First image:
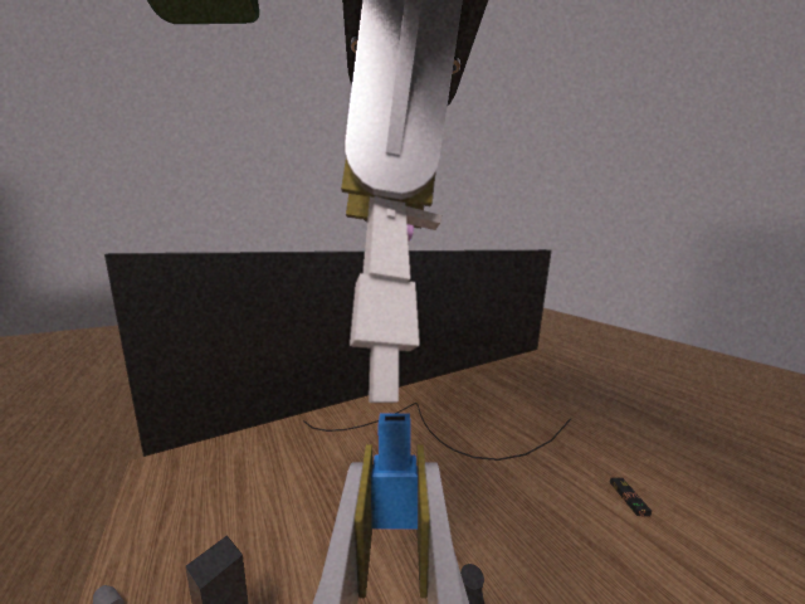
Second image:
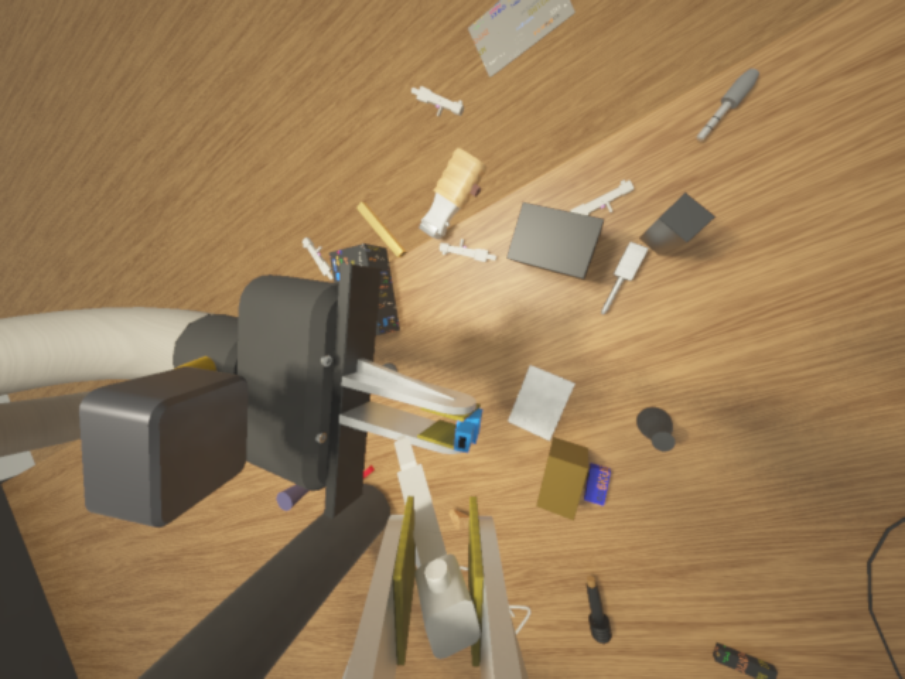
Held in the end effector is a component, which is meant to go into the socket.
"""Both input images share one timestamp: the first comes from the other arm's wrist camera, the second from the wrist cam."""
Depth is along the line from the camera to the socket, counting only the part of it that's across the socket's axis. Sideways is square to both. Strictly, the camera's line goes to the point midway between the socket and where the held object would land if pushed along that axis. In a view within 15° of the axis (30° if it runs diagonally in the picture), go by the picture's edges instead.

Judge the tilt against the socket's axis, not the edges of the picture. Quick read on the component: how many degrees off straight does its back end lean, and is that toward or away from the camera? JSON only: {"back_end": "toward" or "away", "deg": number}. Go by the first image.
{"back_end": "away", "deg": 26.7}

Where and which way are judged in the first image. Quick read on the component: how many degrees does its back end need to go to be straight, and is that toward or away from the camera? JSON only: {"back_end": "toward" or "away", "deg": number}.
{"back_end": "toward", "deg": 26.7}

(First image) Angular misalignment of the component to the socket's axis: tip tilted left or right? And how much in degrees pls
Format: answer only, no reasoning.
0.6 degrees left

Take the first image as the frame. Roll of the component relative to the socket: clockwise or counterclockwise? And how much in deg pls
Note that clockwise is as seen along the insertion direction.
20.1 degrees counterclockwise

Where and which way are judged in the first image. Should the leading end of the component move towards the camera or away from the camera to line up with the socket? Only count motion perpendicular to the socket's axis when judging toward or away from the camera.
away

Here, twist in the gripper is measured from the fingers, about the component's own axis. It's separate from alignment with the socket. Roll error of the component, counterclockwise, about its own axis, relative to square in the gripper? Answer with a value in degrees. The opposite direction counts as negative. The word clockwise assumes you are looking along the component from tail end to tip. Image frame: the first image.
13.6

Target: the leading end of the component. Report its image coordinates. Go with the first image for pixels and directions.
(383, 402)

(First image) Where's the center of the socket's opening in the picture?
(394, 418)

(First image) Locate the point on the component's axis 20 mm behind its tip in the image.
(385, 295)

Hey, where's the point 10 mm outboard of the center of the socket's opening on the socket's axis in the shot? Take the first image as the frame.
(394, 376)

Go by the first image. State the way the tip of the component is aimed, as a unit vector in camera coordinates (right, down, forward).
[0.01, 0.92, -0.40]

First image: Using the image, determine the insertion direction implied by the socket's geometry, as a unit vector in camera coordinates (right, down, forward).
[0.00, 1.00, 0.06]

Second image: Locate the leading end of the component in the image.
(402, 441)

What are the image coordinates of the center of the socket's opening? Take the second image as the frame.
(462, 442)

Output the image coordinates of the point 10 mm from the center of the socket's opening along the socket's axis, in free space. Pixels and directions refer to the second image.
(457, 455)

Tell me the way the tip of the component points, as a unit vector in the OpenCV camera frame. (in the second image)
[-0.26, -0.18, 0.95]

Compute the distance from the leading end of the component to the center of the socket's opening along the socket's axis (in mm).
11.2

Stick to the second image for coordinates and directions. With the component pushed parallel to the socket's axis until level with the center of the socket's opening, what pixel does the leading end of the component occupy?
(412, 428)

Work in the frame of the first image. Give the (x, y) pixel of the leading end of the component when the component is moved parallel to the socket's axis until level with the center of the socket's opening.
(383, 465)

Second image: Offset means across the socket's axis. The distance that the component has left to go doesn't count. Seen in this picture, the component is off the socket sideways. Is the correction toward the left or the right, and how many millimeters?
Toward the right, 17.7 mm
